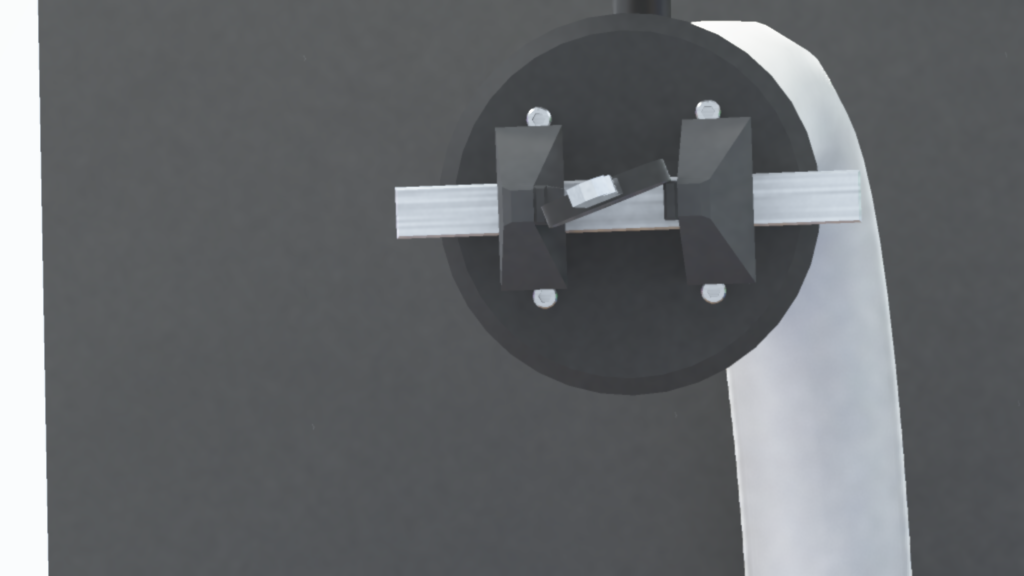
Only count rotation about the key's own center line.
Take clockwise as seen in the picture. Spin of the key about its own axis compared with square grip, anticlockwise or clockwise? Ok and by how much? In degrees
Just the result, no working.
20 deg anticlockwise

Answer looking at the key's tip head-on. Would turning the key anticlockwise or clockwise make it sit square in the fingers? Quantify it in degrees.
20 deg clockwise

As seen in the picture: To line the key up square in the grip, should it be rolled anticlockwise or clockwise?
Clockwise
